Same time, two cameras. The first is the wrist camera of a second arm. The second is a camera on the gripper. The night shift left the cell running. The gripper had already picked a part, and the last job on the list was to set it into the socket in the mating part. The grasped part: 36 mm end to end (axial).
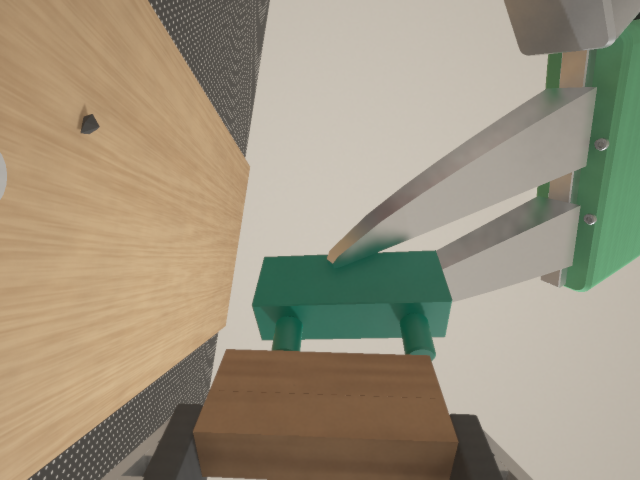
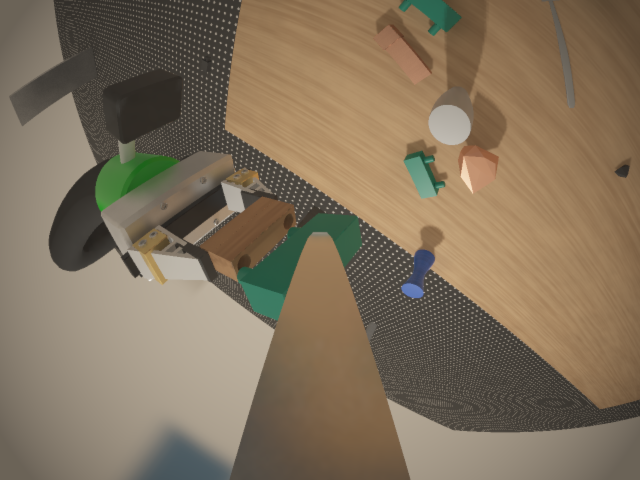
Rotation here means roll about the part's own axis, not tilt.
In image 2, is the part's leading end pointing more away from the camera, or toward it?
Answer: Away
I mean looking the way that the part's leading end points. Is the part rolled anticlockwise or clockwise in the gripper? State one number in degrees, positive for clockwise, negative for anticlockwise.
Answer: -6
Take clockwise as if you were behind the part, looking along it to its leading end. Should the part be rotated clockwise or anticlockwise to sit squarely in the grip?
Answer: Clockwise
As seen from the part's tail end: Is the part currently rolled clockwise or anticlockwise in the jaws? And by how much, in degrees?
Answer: 6° anticlockwise
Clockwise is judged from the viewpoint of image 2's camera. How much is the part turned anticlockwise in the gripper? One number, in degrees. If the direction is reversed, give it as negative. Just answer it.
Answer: 6
